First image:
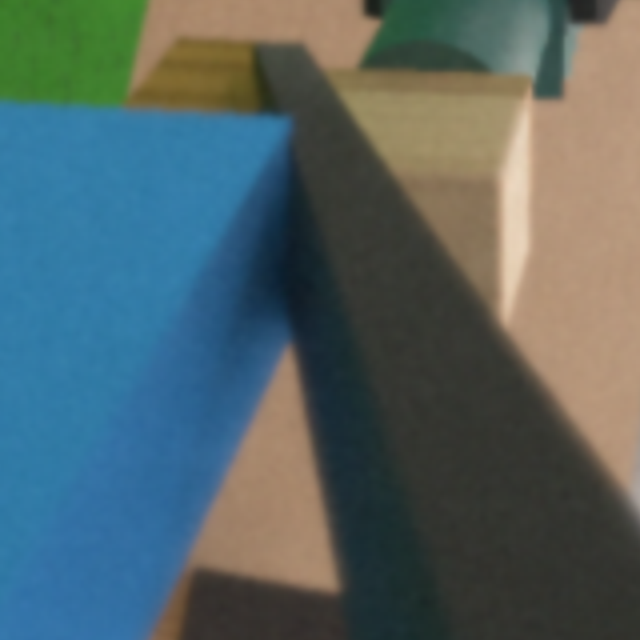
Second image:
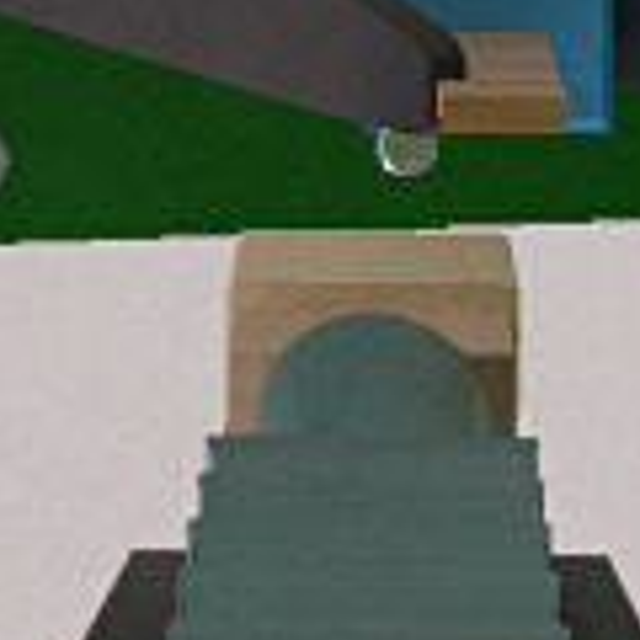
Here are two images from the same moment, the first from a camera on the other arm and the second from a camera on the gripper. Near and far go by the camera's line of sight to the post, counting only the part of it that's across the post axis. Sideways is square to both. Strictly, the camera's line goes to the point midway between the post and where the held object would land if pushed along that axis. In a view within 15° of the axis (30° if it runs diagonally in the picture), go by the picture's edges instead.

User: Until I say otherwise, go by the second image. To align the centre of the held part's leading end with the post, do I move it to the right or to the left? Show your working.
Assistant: Leading end at [373, 318], post at [503, 115]
Gap along the axis ≈ 0.7 mm
Pushed straight on, it lands at [373, 316]
Its miss has a component of 129.8 px to the left
Scale that way ≈ 21.1 px/mm
Offset = 129.8 / 21.1 = 6.2 mm
Answer: Right
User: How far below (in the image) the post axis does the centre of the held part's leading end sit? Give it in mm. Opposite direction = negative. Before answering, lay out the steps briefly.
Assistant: Leading end at [373, 318], post at [503, 115]
Gap along the axis ≈ 0.7 mm
Pushed straight on, it lands at [373, 316]
Its miss has a component of 200.7 px toward the bottom of the picture
Scale that way ≈ 20.86 px/mm
Offset = 200.7 / 20.86 = 9.6 mm
Answer: 9.6
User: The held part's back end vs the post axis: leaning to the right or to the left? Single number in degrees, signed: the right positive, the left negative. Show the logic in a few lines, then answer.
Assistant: Leading end at [373, 318]
50 mm back along its center line: [370, 562]
If it were straight, that would be at [370, 562]
The difference has a component of 0.0 px to the left
At about 27.76 px/mm, that's 0.0 / 27.76 = 0.0 mm
Its back end leans asin(0.0 / 50) = 0° that way
Answer: 0
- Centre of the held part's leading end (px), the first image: [368, 256]
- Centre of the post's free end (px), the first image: [240, 56]
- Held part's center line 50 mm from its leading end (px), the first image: [467, 27]
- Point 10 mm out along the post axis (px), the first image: [272, 11]
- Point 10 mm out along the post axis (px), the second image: [509, 144]
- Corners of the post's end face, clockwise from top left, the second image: [440, 98], [566, 97], [566, 132], [440, 133]
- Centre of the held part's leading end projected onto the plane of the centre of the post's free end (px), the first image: [366, 260]
